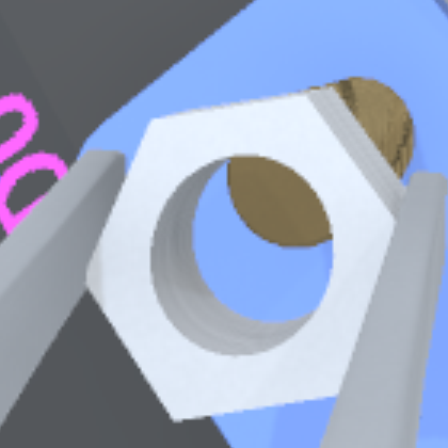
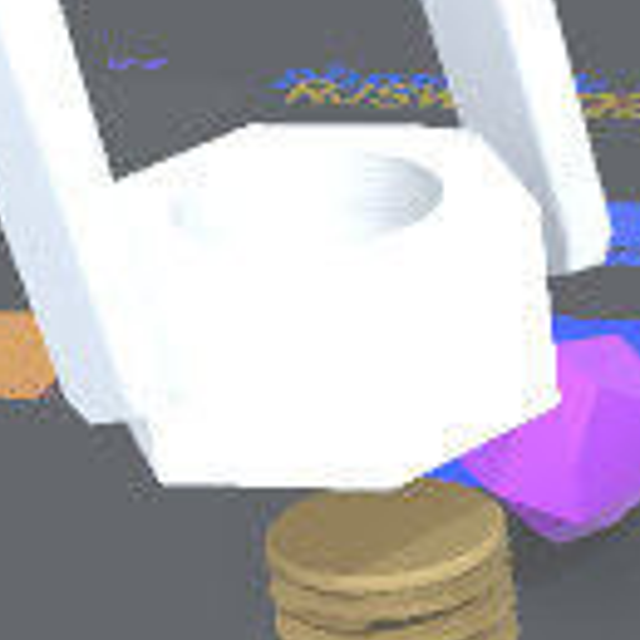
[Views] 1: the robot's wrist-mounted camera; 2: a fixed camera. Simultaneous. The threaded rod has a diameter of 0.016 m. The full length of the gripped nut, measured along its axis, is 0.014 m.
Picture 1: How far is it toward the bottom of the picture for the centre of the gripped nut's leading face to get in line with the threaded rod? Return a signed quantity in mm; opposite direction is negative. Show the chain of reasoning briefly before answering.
Leading end at [275, 229], threaded rod at [296, 171]
Gap along the axis ≈ 7.0 mm
Pushed straight on, it lands at [290, 219]
Its miss has a component of 48.5 px toward the bottom of the picture
Scale that way ≈ 10.07 px/mm
Offset = 48.5 / 10.07 = 4.8 mm
So: -4.8
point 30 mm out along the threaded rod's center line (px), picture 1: [221, 212]
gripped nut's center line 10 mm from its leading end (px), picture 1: [251, 246]
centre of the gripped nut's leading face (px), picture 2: [333, 401]
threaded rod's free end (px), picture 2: [384, 525]
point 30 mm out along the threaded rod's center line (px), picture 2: [328, 75]
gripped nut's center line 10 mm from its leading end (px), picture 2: [314, 255]
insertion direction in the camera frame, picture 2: [0.04, 0.85, 0.52]
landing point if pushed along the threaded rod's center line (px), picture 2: [346, 500]
